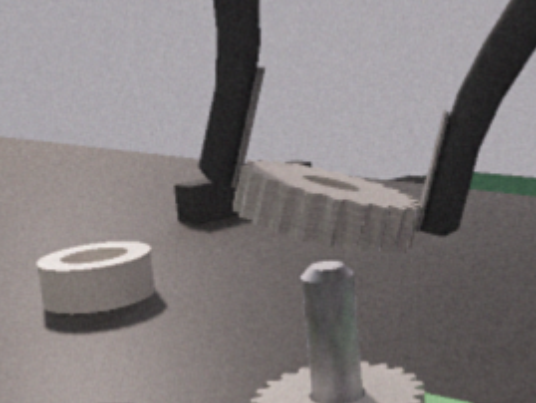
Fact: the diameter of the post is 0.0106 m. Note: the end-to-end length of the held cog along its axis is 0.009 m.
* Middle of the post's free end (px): (326, 265)
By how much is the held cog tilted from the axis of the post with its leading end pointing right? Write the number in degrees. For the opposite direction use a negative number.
-18
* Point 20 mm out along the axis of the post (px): (317, 166)
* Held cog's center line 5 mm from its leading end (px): (327, 201)
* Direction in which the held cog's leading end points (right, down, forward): [-0.23, 0.96, 0.16]
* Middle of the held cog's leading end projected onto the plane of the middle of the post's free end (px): (325, 267)
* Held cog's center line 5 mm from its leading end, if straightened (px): (319, 200)
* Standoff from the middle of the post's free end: 9 mm
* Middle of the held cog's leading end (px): (322, 225)
